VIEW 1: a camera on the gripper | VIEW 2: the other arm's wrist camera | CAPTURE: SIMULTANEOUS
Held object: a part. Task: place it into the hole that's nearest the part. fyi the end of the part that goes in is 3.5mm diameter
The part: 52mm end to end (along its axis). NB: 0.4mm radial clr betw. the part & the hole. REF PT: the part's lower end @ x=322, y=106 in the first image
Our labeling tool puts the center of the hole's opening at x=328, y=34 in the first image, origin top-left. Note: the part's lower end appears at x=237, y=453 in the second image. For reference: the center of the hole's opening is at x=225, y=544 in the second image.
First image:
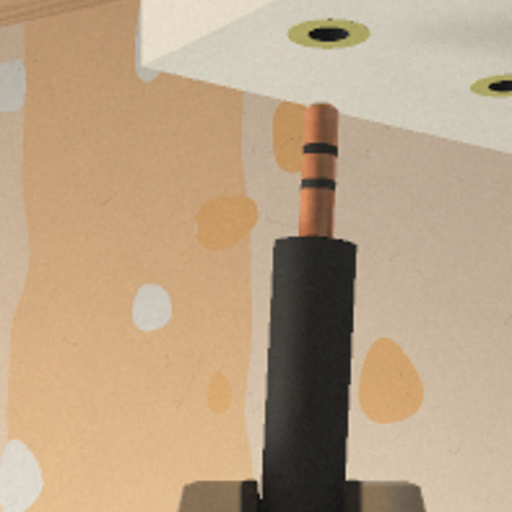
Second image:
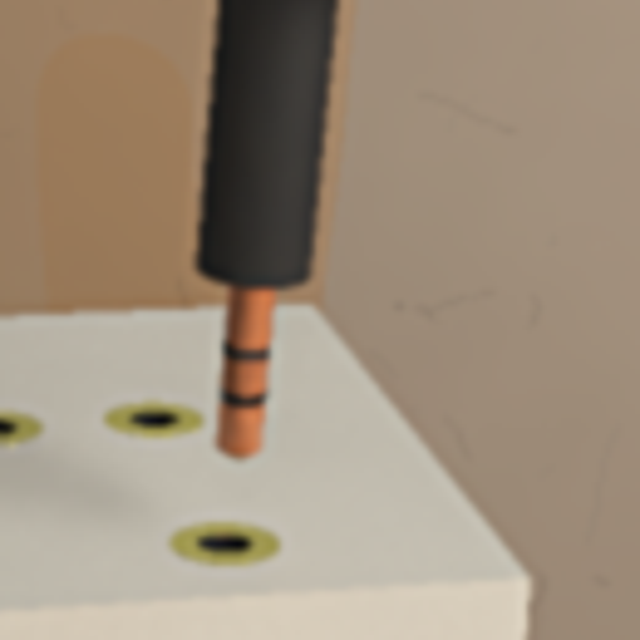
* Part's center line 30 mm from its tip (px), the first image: x=307, y=402
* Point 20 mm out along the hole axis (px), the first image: x=328, y=231
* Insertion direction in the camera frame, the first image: [0.00, -1.00, 0.03]
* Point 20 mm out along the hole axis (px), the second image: x=234, y=284
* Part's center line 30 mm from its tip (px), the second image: x=273, y=53
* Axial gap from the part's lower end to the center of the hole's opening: 7 mm
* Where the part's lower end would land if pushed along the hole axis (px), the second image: x=234, y=545
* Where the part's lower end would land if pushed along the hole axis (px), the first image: x=322, y=35
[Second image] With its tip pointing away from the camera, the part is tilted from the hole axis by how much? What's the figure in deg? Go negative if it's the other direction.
2
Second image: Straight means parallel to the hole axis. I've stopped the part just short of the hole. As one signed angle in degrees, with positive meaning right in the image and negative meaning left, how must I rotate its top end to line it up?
-2°
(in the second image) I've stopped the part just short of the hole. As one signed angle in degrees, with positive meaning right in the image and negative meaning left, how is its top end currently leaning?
2°
